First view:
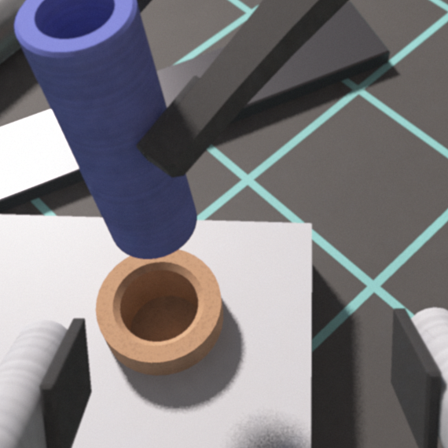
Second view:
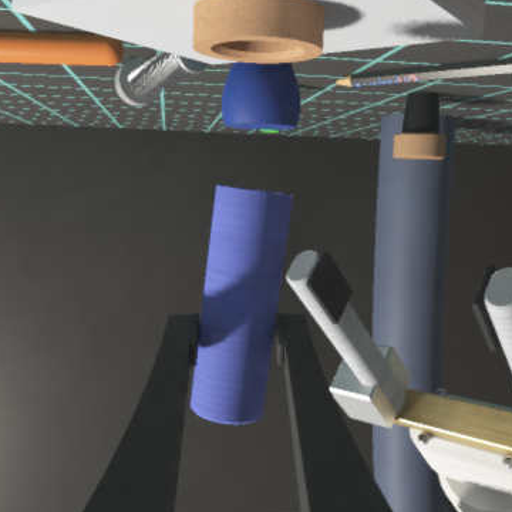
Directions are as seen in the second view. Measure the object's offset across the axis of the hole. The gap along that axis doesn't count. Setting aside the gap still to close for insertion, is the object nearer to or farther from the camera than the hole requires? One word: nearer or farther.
nearer
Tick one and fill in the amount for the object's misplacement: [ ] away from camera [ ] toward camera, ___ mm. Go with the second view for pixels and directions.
Toward camera, 5 mm
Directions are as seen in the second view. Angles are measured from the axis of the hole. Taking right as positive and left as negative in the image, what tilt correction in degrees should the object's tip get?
-6°
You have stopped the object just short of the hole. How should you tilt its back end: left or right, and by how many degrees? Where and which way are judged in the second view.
Right, 6°
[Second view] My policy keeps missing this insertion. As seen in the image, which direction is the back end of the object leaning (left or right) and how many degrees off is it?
Left, 6 degrees
